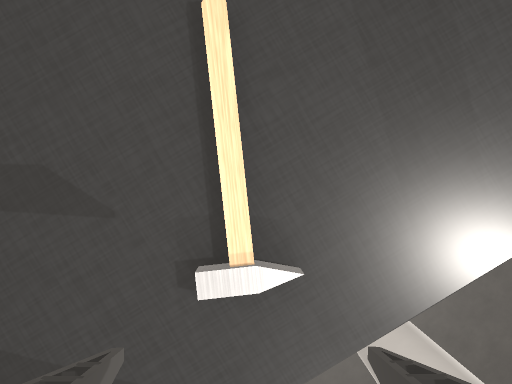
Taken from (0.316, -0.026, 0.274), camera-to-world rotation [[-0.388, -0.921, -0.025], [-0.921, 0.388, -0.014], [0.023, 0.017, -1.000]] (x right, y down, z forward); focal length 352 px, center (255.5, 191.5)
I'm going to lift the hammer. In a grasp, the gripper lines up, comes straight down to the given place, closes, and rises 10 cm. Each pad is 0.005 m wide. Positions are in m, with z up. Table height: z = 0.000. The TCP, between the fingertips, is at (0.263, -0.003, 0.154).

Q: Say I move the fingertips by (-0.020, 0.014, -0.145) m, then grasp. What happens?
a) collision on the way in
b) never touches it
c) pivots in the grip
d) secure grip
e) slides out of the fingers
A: e
